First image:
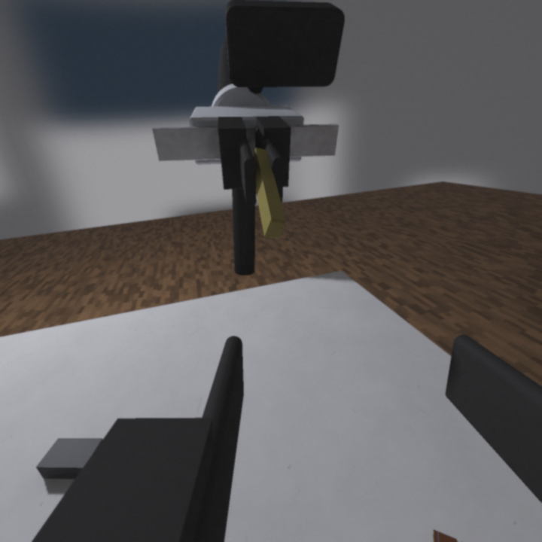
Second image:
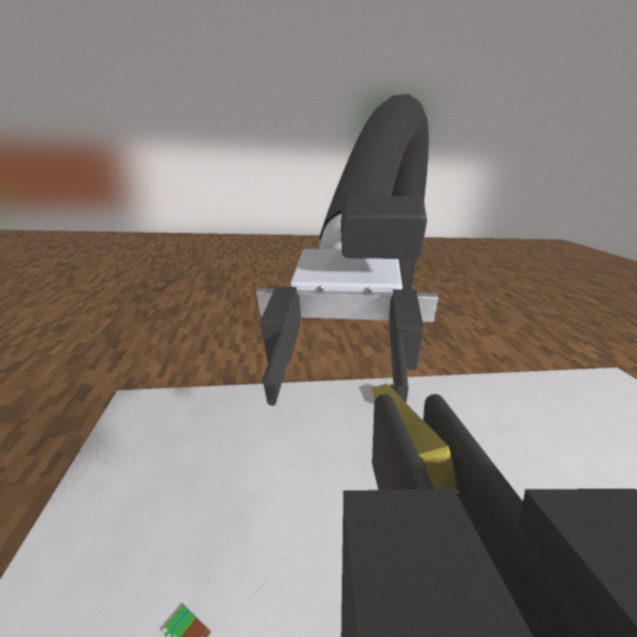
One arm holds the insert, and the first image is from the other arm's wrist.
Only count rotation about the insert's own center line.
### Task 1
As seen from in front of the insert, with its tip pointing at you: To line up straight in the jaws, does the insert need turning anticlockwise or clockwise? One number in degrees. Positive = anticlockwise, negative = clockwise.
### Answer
15
